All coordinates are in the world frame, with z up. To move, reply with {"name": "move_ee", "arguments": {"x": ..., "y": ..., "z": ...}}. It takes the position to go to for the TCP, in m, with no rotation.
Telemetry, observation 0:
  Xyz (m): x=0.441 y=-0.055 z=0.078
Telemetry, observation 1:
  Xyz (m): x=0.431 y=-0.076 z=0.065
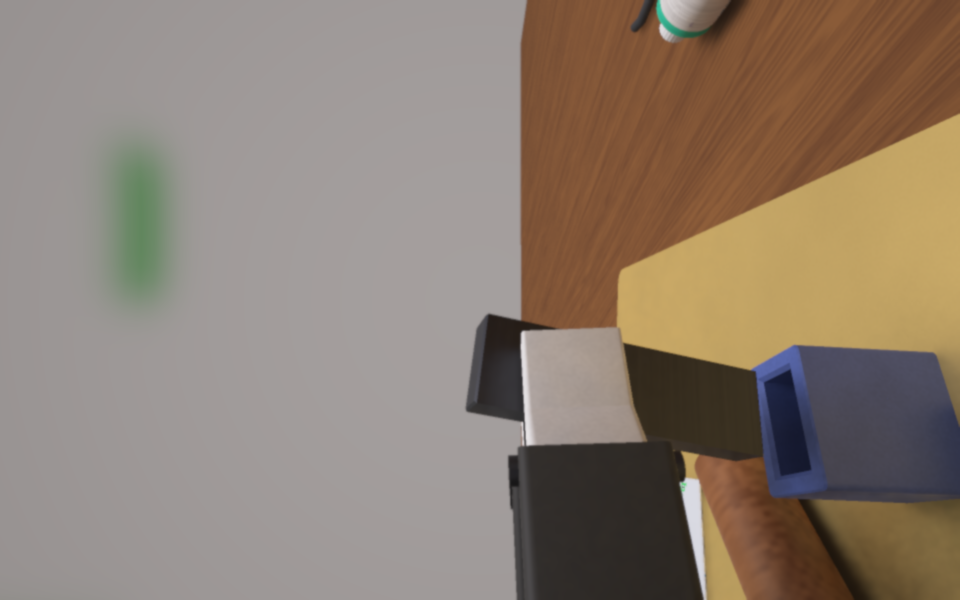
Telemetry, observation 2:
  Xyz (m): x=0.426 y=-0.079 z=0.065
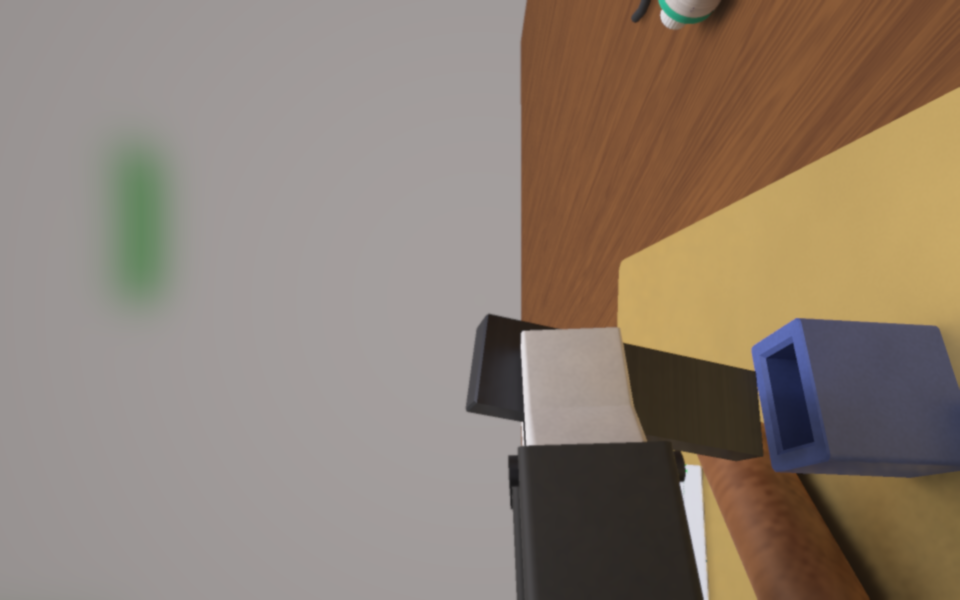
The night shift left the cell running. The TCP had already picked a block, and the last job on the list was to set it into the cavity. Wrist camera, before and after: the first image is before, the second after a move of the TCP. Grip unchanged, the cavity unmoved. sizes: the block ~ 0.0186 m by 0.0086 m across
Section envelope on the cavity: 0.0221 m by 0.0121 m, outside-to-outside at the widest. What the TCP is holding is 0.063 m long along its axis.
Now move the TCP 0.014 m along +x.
{"name": "move_ee", "arguments": {"x": 0.440, "y": -0.079, "z": 0.065}}
